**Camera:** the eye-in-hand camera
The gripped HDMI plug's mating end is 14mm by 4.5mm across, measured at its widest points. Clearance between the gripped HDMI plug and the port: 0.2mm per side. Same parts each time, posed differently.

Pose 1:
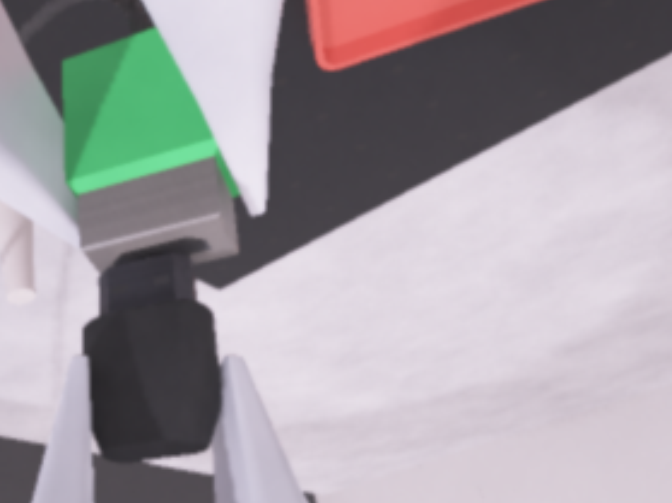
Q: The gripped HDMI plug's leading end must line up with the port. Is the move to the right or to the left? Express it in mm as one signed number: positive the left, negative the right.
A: -2.4
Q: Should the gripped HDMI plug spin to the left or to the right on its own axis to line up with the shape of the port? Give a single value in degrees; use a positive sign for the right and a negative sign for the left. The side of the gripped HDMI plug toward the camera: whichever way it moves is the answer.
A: -1.1
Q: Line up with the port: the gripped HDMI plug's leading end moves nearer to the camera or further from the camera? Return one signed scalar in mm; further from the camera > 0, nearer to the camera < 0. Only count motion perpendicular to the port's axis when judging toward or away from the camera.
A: -0.7
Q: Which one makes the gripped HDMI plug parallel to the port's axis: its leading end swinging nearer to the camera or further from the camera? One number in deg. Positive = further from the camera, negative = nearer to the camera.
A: 0.0

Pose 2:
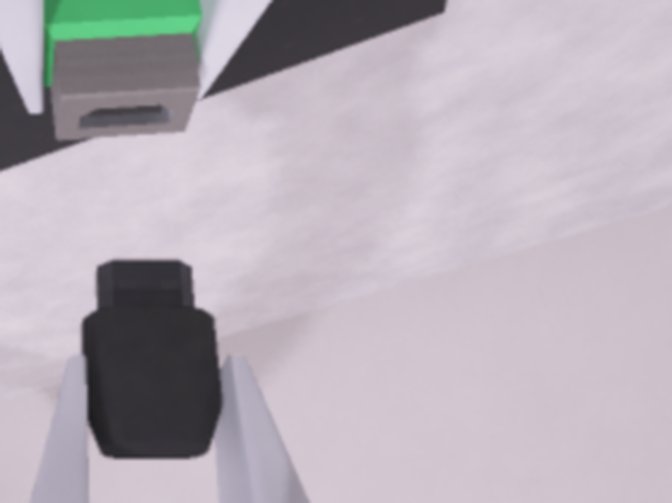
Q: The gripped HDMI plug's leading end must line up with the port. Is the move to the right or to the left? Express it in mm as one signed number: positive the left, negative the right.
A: -0.4
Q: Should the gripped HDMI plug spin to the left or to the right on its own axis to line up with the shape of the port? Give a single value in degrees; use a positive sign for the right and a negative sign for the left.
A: 1.2
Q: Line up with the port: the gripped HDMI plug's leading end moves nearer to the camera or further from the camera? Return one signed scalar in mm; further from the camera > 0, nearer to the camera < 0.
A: -2.4
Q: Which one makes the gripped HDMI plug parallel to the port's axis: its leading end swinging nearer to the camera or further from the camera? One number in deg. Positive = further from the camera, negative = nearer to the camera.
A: -7.3

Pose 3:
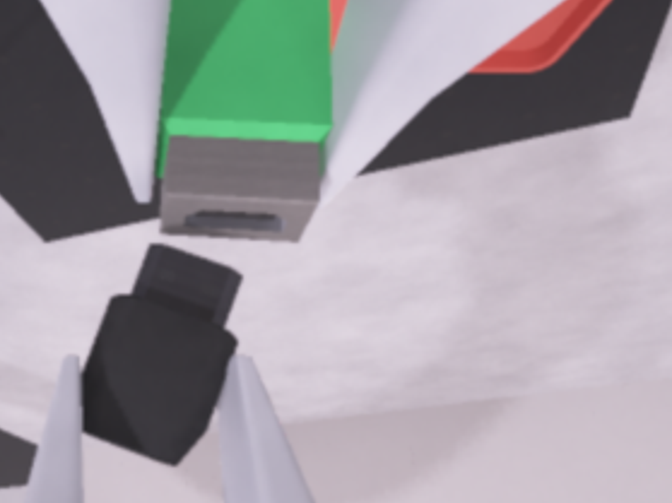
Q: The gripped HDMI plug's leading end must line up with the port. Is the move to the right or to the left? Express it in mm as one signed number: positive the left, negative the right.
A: -5.3
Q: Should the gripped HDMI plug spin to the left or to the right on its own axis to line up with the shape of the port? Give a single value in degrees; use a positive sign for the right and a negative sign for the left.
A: -2.4
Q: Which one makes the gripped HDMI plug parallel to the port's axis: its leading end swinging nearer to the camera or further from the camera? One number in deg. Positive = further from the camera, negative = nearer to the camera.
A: 8.2

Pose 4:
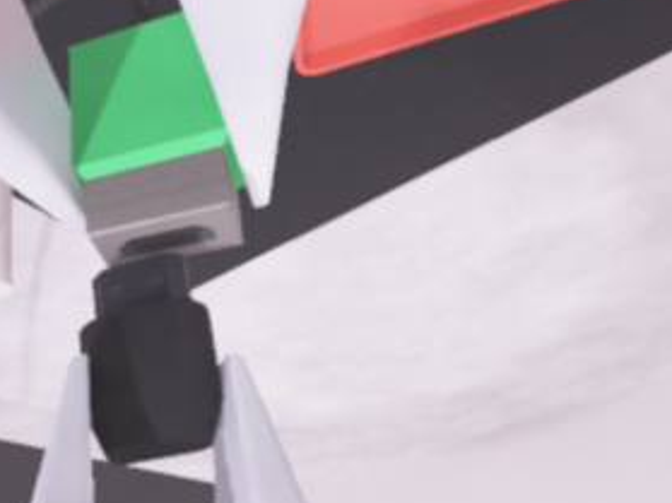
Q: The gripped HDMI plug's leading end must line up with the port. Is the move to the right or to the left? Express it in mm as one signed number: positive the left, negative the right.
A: -4.4
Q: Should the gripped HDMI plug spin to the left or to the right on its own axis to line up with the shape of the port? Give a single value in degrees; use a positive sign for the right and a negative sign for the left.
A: 2.3
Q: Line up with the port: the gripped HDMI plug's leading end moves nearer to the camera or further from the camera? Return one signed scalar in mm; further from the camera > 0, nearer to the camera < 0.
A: -0.7
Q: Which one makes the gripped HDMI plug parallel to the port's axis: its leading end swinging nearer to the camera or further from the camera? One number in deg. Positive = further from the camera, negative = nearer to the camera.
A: -0.2
